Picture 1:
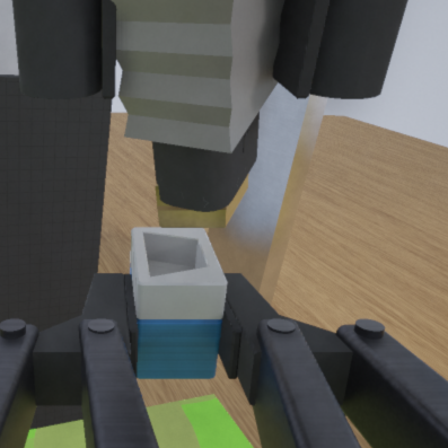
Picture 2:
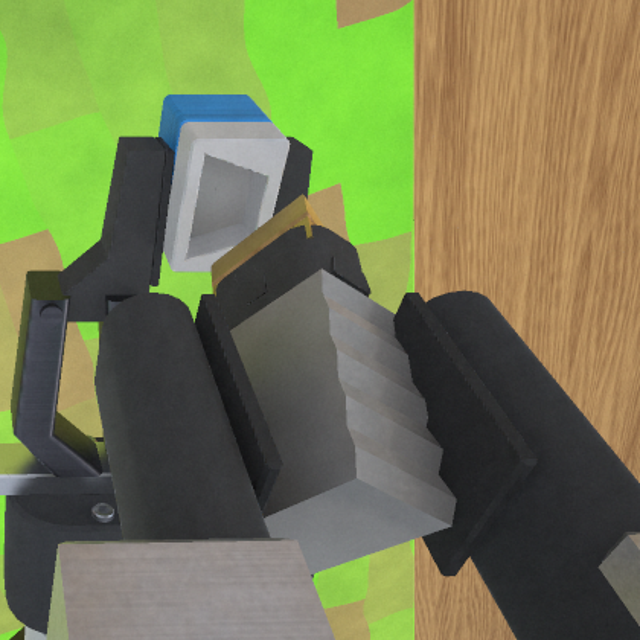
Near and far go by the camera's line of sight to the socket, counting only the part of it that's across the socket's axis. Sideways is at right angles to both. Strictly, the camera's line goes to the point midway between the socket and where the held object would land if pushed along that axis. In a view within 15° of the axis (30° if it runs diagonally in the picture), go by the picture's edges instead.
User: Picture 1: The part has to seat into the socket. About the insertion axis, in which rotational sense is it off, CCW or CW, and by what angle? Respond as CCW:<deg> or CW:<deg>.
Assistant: CW:31
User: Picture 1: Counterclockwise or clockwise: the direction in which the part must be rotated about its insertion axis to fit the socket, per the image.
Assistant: counterclockwise
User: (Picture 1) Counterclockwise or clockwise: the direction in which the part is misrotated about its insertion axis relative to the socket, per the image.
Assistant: clockwise
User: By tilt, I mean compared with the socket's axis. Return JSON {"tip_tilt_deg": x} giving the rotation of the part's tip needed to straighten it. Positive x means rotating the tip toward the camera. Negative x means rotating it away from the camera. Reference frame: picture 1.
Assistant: {"tip_tilt_deg": 17}
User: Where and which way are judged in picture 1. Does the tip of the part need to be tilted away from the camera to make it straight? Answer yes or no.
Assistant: no
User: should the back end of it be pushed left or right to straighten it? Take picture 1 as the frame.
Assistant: right
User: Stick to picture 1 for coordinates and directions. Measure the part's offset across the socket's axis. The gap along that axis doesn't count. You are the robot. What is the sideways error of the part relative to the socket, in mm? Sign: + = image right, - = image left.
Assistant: +6.0 mm
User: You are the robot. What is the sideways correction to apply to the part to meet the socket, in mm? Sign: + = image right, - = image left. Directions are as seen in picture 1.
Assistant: -6.0 mm
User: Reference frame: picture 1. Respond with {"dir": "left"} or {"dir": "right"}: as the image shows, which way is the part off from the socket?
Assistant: {"dir": "right"}
